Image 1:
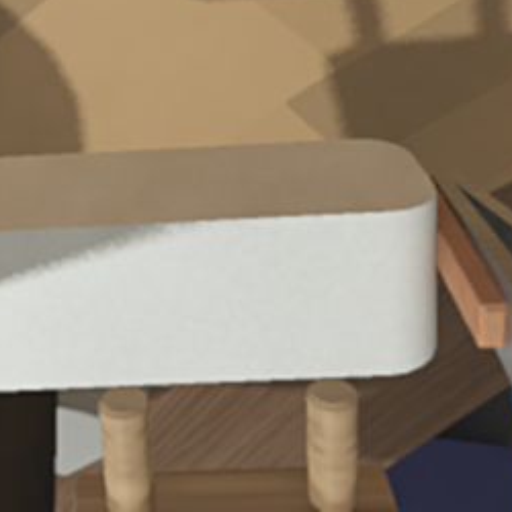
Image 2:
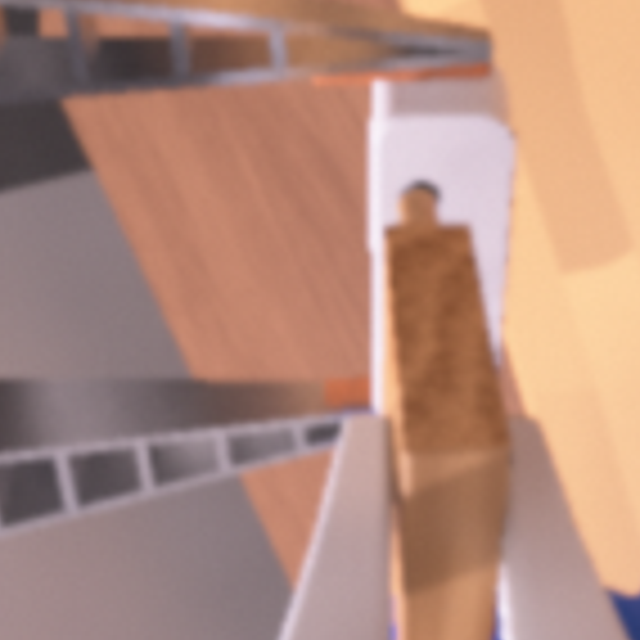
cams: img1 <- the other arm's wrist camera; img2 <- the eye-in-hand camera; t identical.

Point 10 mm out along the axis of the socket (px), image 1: (201, 426)
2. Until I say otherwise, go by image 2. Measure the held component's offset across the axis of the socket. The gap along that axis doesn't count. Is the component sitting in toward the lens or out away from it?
in
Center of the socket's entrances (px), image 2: (419, 263)
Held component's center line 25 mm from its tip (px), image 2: (428, 384)
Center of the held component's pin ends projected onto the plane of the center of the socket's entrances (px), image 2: (414, 247)
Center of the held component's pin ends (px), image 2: (414, 269)
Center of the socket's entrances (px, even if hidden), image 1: (196, 346)
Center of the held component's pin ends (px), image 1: (226, 394)
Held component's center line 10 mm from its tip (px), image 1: (230, 469)
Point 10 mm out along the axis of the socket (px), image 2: (420, 304)
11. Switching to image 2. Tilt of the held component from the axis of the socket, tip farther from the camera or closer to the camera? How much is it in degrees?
0 degrees
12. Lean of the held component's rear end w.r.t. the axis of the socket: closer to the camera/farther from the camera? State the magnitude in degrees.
0 degrees
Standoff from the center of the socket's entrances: 6 mm
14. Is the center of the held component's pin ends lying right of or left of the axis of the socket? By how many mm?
1 mm left
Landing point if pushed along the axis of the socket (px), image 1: (224, 349)
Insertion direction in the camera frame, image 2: [0.01, -0.62, 0.79]
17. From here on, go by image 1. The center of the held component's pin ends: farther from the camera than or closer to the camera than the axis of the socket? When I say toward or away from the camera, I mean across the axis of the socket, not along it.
Closer
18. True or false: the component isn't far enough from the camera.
True
